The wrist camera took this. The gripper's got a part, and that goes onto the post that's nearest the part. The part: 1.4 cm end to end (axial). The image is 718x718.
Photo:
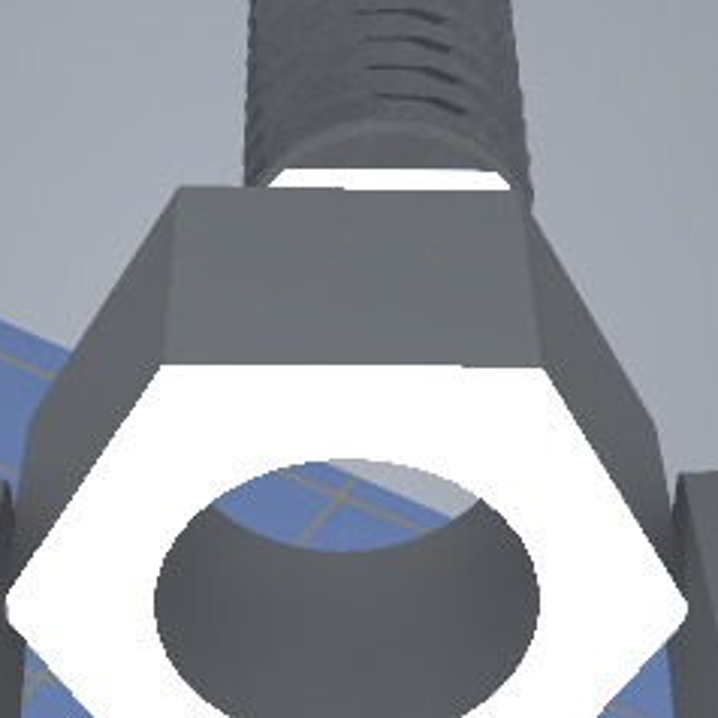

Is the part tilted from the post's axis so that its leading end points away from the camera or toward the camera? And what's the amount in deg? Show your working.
Leading end at (344, 418)
10 mm back along its center line: (346, 555)
If it were straight, that would be at (346, 574)
The difference has a component of 18.0 px toward the camera
At about 15.33 px/mm, that's 18.0 / 15.33 = 1.2 mm
Its rear end leans asin(1.2 / 10) = 7° that way, so its leading end points away from the camera
Answer: Away, 7 degrees
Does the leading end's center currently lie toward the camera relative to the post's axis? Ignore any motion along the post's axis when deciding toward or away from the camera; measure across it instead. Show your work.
Leading end at (344, 418), post at (388, 244)
Gap along the axis ≈ 15.5 mm
Pushed straight on, it lands at (341, 212)
Its miss has a component of 32.5 px toward the camera
Scale that way ≈ 14.96 px/mm
Offset = 32.5 / 14.96 = 2.2 mm
Answer: Yes
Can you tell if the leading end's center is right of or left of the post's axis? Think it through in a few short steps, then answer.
Leading end at (344, 418), post at (388, 244)
Gap along the axis ≈ 15.5 mm
Pushed straight on, it lands at (341, 212)
Its miss has a component of 45.9 px left
Scale that way ≈ 19.09 px/mm
Offset = 45.9 / 19.09 = 2.4 mm
Answer: Left
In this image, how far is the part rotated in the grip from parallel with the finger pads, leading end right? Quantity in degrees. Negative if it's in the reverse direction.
0
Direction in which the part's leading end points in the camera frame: [-0.03, -0.64, 0.77]
